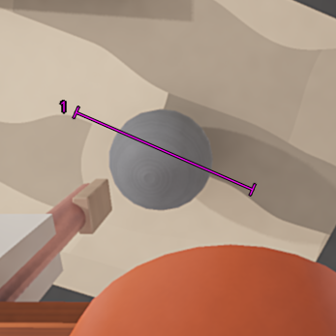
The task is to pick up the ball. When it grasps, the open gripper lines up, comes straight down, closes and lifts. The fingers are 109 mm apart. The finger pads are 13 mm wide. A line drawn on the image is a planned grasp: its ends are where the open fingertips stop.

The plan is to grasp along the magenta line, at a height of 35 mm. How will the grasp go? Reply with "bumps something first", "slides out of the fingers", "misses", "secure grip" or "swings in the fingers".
secure grip
